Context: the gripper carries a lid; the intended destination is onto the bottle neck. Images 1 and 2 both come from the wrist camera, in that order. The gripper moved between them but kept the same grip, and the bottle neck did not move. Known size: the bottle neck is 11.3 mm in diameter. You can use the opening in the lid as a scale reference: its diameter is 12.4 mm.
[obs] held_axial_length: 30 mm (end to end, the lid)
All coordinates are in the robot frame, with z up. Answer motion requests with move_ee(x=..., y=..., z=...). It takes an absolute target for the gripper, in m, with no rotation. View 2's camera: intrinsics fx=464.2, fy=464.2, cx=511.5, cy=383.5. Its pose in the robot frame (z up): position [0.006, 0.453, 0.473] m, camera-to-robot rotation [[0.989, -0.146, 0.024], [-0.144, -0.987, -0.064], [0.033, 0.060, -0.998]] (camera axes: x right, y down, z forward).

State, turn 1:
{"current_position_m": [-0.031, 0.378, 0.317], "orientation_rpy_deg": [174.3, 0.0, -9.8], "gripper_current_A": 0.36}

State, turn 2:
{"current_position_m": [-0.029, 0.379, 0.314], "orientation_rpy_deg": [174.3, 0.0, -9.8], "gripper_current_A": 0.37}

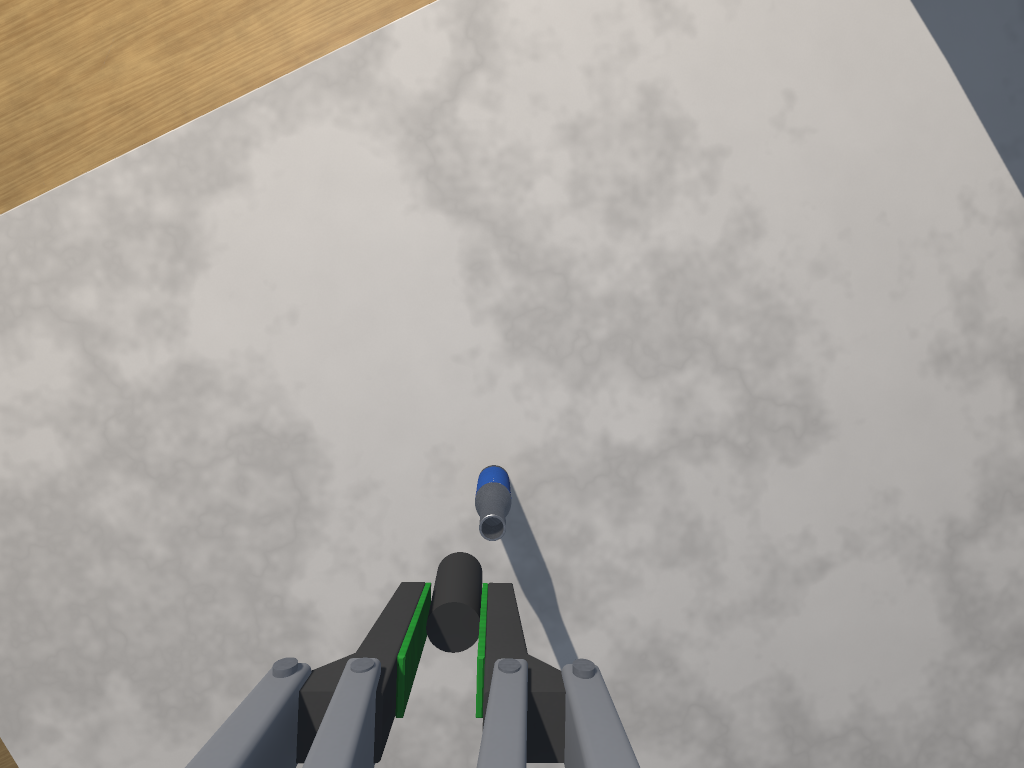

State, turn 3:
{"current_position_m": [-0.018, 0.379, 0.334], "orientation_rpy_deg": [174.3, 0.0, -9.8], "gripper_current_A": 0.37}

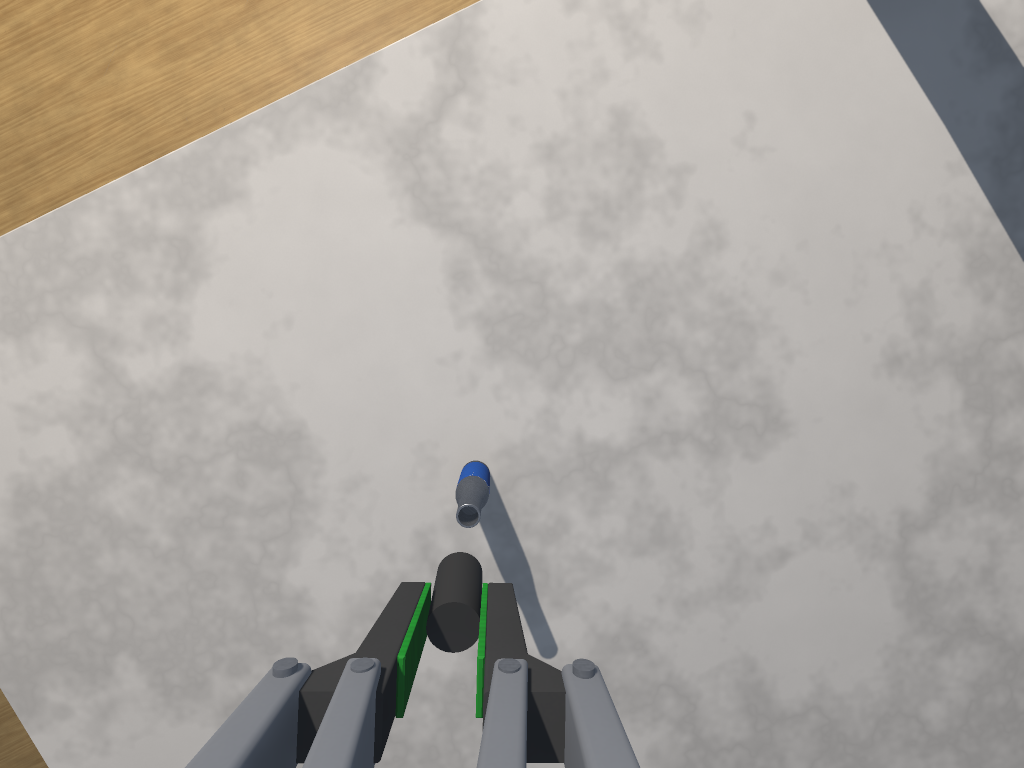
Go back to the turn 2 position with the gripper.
move_ee(x=-0.029, y=0.379, z=0.314)
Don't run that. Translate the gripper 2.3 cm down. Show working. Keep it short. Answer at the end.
Now at [-0.018, 0.379, 0.334]
Move by [0.000, 0.000, -0.023]
x: -0.018 + 0.000 = -0.018
y: 0.379 + 0.000 = 0.379
z: 0.334 - 0.023 = 0.311
Answer: move_ee(x=-0.018, y=0.379, z=0.311)
